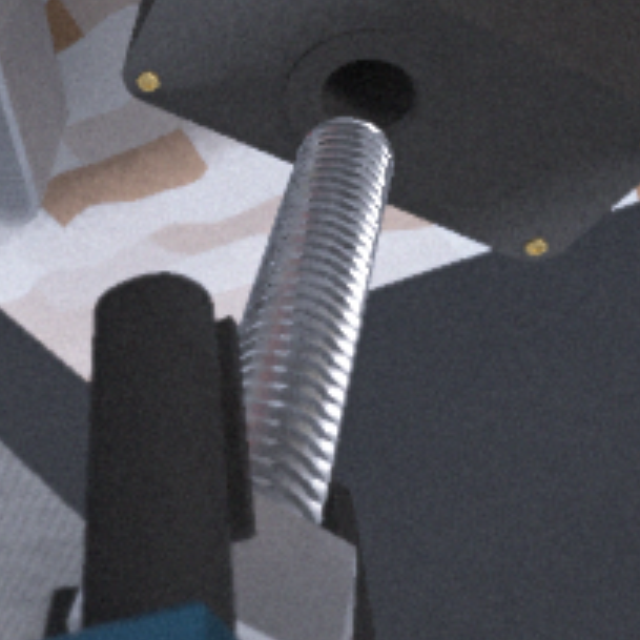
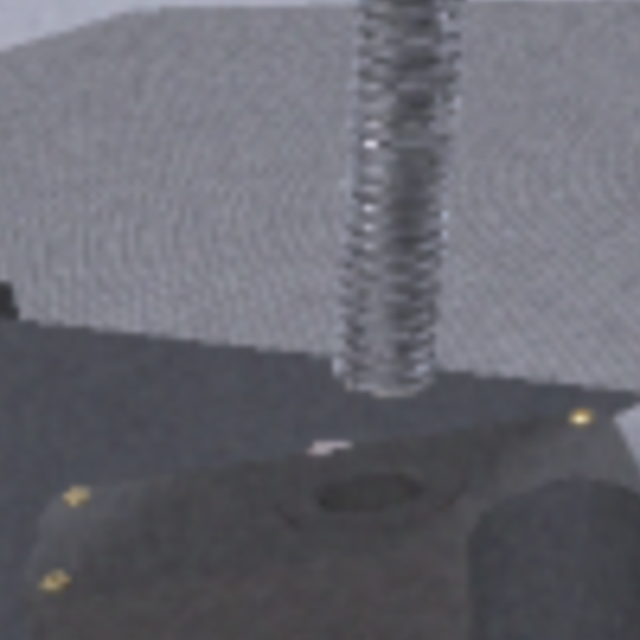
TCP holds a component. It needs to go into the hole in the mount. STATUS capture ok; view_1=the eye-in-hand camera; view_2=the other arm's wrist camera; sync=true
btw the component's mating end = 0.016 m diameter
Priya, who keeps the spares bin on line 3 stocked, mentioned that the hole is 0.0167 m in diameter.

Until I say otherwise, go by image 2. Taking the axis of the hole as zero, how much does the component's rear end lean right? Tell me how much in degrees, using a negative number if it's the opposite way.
11

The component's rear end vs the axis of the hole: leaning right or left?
right

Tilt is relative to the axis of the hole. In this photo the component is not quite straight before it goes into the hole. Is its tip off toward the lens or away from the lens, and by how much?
Away from the lens, 9°

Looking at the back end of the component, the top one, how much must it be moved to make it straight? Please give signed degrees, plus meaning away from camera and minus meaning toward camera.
+9°

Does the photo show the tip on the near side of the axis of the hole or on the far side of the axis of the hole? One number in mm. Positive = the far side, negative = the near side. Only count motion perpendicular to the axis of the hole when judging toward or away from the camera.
-2.0

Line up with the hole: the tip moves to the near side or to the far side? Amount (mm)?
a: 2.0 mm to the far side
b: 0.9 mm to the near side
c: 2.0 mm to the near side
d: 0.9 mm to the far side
a
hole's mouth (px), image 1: [366, 100]
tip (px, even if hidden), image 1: [346, 156]
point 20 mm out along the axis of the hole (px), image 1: [363, 177]
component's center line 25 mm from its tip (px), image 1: [324, 237]
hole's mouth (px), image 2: [370, 487]
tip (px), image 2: [382, 374]
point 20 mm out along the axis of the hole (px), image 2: [352, 371]
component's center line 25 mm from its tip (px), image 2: [394, 226]
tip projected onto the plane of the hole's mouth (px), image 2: [400, 488]
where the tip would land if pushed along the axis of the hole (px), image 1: [350, 83]

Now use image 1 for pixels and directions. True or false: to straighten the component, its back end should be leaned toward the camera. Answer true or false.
false

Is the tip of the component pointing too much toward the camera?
No
